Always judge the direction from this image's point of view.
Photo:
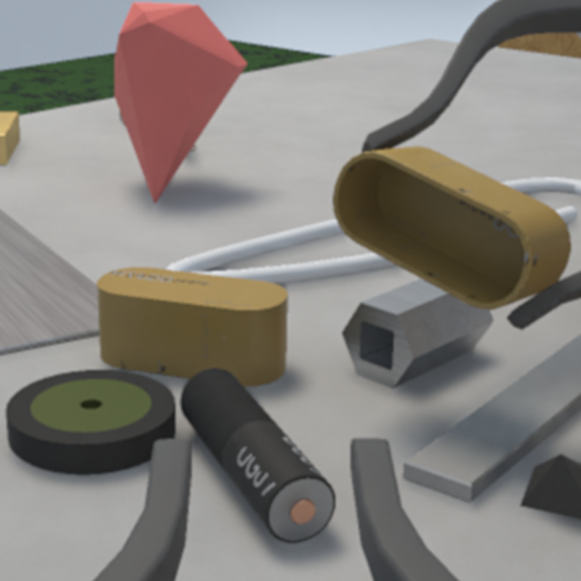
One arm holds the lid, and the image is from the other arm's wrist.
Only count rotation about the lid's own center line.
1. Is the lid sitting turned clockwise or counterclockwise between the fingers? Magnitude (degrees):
counterclockwise, 22 degrees
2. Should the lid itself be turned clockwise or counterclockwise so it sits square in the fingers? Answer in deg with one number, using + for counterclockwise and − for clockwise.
-22
